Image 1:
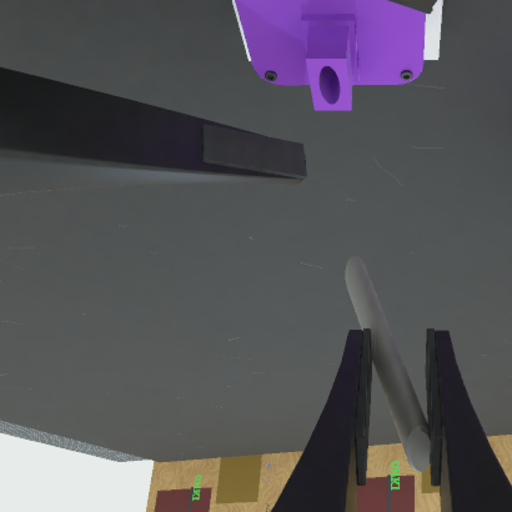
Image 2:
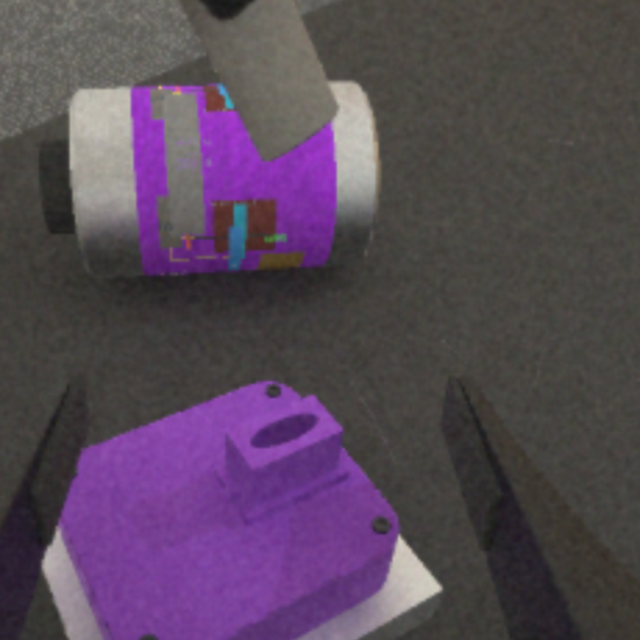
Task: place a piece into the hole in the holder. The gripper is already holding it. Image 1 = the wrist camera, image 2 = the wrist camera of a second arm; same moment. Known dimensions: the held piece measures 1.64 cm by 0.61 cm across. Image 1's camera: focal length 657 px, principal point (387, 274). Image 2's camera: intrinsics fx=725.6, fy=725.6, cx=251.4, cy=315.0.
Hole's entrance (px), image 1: (329, 85)
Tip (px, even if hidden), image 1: (356, 277)
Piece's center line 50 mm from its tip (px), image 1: (411, 425)
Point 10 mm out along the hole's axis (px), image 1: (328, 111)
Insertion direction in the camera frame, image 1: [0.01, -0.90, 0.44]
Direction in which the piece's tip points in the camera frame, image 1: [-0.27, -0.63, 0.73]
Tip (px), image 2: (302, 137)
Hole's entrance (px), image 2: (284, 430)
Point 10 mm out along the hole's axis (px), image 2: (287, 397)
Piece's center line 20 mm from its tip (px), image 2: (249, 26)
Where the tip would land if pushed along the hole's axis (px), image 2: (284, 392)
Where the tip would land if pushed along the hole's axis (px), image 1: (362, 98)
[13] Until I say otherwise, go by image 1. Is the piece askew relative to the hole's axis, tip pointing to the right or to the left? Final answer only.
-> Left
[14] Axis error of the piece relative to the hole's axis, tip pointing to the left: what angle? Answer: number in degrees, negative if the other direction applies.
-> 14.1
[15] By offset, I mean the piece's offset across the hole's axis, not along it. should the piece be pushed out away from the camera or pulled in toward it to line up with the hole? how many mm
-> pulled in toward the camera, 4.8 mm
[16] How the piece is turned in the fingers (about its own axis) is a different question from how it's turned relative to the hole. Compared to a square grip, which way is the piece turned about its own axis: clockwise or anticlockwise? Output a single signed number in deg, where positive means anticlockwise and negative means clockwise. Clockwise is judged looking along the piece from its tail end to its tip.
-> 3.3
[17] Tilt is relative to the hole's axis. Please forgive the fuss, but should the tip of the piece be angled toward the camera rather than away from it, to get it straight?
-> Yes
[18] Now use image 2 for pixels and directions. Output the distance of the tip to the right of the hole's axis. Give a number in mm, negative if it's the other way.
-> -0.6
